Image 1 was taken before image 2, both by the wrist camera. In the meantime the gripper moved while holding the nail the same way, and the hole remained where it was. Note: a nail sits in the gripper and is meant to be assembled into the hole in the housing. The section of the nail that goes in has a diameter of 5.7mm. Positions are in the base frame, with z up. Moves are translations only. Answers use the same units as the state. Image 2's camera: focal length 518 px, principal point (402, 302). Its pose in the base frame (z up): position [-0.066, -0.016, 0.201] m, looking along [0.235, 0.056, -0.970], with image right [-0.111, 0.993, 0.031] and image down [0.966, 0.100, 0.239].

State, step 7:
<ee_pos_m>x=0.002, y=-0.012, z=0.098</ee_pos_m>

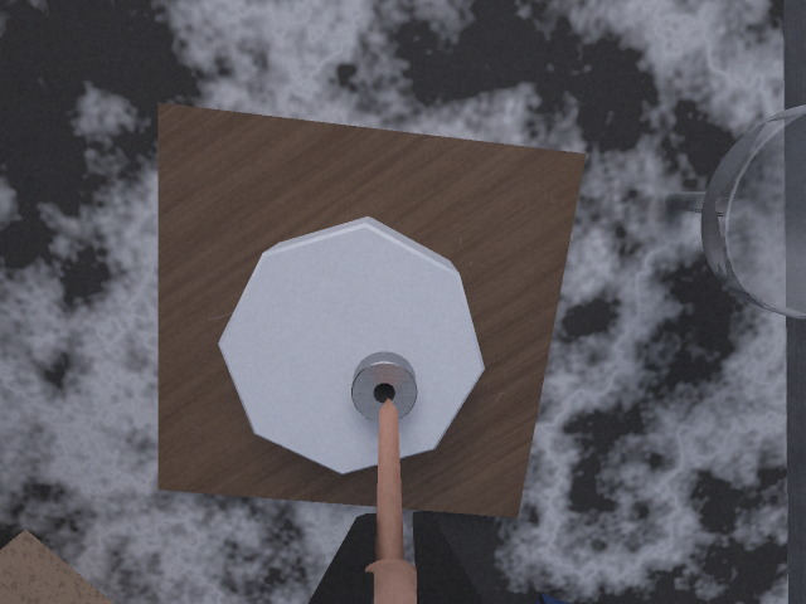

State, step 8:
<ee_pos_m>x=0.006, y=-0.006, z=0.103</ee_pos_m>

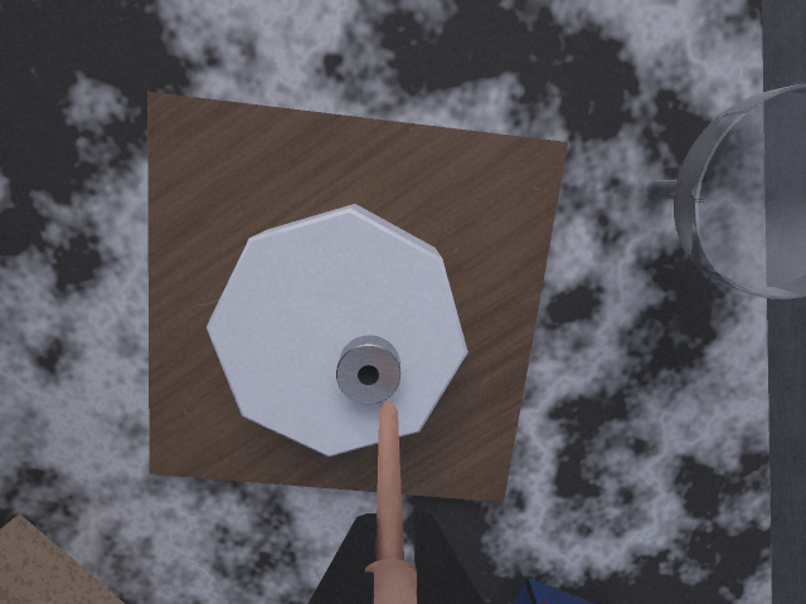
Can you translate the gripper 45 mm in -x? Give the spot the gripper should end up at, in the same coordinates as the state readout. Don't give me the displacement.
x=-0.039, y=-0.006, z=0.103

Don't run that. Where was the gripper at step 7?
x=0.002, y=-0.012, z=0.098
